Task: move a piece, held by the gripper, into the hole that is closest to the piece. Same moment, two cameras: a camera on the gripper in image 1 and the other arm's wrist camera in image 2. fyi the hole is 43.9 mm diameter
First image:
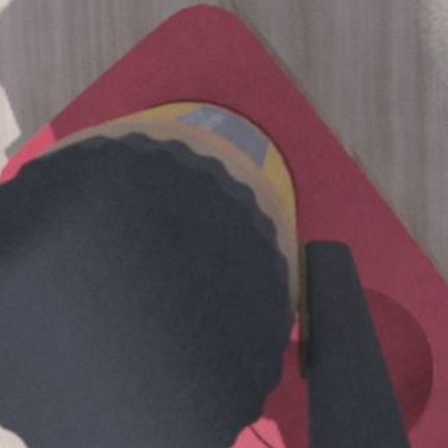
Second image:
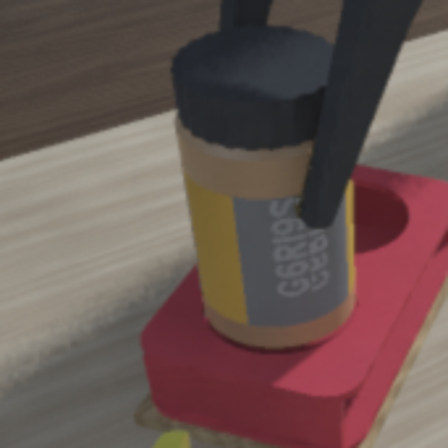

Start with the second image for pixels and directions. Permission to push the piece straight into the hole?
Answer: Yes. It's lined up and straight, so guide it straight in.
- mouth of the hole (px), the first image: (190, 207)
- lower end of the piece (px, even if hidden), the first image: (189, 207)
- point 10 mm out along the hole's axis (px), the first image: (184, 216)
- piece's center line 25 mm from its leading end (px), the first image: (172, 233)
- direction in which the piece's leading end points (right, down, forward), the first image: [0.00, -0.29, 0.96]
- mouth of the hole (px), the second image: (280, 304)
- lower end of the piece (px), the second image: (280, 304)
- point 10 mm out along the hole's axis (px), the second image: (277, 276)
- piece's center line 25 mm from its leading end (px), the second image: (273, 231)
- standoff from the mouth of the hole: 0.2 mm
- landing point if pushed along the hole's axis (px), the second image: (280, 304)
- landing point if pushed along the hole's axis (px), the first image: (189, 207)
